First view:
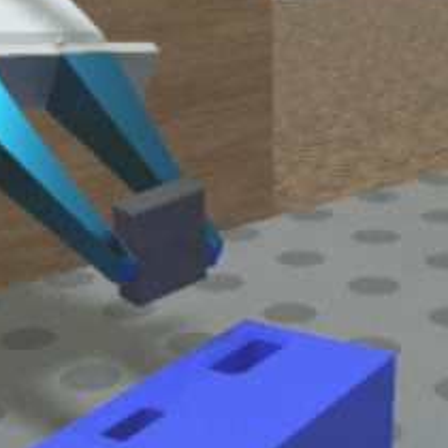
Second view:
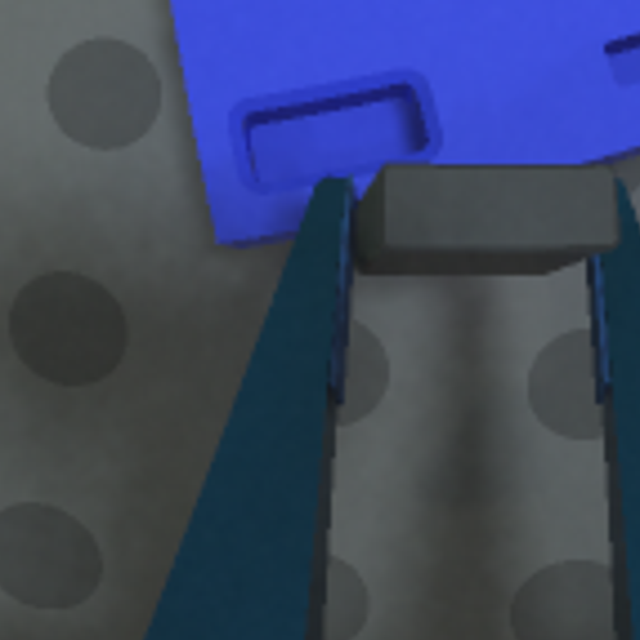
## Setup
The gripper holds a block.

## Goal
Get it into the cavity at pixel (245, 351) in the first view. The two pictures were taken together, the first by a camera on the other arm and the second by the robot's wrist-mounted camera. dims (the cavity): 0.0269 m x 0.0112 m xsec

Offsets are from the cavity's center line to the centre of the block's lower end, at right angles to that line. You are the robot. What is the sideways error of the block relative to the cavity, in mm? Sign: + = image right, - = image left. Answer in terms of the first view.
-23 mm
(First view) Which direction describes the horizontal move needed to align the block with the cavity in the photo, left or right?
Right
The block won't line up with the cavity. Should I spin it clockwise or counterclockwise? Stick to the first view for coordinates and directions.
Spin it 14.5° counterclockwise.
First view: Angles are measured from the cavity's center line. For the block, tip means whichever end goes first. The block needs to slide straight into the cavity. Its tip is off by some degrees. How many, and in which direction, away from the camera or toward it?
7.2 degrees, away from the camera.
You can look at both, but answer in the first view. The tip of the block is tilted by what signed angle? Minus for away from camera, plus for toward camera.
-7.2°
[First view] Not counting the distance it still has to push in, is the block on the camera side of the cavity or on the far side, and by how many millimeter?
On the far side, 3 mm.
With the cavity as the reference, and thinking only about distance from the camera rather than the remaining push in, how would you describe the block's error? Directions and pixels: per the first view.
Further from the camera than the target
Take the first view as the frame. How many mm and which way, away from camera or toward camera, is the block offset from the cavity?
3 mm away from the camera.
